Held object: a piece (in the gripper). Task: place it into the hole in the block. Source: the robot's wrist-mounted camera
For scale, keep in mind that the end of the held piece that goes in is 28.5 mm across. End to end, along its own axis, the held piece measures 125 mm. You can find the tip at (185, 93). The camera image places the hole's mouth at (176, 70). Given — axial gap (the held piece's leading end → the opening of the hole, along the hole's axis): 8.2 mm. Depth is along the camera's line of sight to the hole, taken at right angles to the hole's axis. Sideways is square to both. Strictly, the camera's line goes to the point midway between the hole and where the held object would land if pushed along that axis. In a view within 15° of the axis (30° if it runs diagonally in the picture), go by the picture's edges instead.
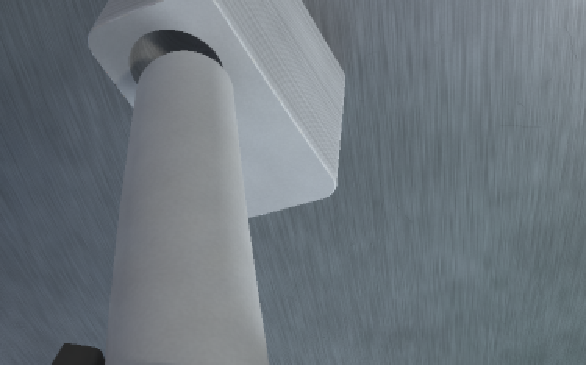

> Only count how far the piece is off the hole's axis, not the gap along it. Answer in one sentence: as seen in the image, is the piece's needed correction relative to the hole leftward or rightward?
Its needed correction is leftward.
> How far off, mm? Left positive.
-5 mm
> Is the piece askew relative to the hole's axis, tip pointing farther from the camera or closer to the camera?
farther
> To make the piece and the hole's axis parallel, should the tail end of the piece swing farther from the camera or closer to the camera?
farther
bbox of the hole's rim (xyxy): [128, 29, 224, 109]
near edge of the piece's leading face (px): (197, 56)
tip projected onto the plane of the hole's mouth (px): (191, 76)
